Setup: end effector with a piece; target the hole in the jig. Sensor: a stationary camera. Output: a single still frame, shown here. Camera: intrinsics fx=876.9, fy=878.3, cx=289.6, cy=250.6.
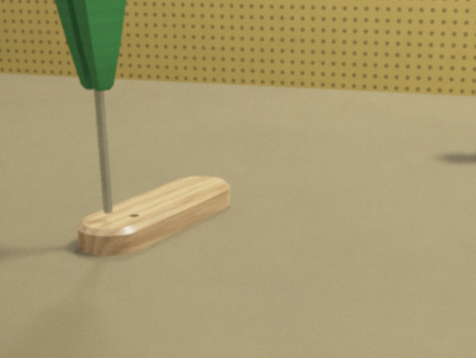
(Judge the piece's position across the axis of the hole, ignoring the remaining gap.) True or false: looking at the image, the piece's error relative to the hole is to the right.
False

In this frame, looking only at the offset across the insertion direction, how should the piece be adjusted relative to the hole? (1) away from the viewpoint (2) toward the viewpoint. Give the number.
1

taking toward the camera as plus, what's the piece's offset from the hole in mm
+3.2 mm

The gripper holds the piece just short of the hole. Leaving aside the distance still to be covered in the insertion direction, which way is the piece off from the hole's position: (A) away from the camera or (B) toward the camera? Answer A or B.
B
